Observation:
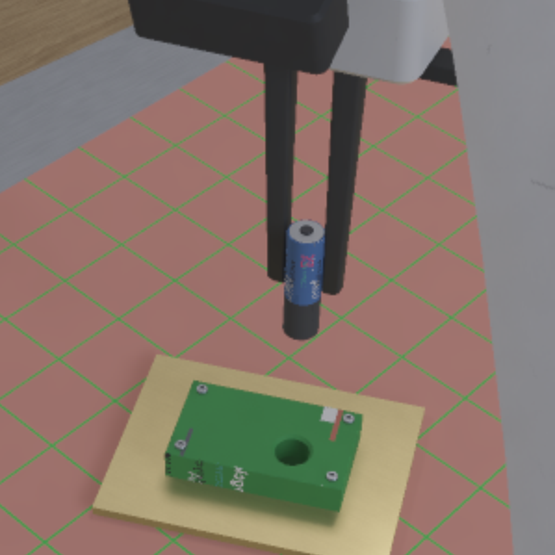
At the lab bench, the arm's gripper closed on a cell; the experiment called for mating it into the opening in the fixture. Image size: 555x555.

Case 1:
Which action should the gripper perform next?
It's lined up and straight, so guide it straight in.
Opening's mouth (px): x=292, y=450
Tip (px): x=300, y=328
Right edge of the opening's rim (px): x=309, y=451
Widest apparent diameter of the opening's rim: 35 px
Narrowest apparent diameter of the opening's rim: 26 px
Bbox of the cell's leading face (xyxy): [282, 315, 318, 341]
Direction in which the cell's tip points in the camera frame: [-0.05, 0.69, 0.72]
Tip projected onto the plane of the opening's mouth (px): x=292, y=450
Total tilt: 0.1°
